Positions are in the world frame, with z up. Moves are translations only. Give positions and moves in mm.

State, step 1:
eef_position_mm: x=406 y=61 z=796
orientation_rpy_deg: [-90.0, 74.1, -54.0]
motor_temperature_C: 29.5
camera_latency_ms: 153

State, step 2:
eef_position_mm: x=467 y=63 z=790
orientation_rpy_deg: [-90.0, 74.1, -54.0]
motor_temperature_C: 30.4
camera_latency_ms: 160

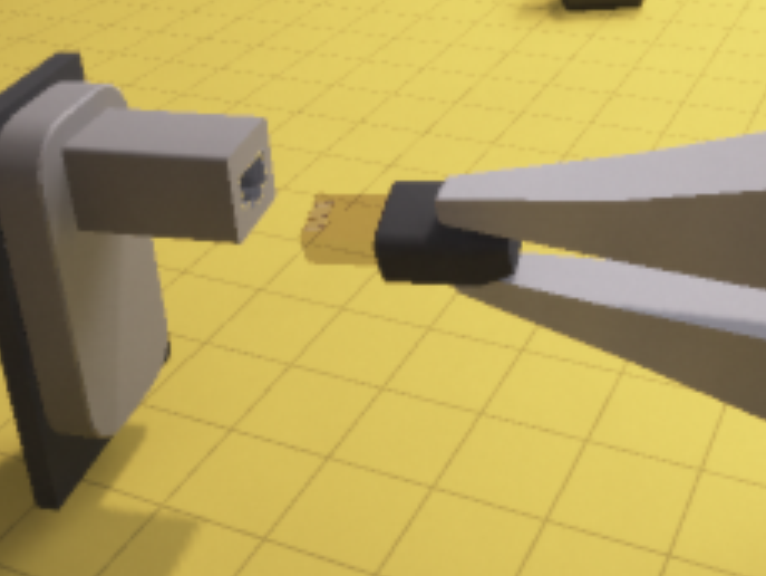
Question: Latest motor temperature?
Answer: 30.4 C
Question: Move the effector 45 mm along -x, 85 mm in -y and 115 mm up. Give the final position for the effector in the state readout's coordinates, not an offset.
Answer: x=422 y=-22 z=905
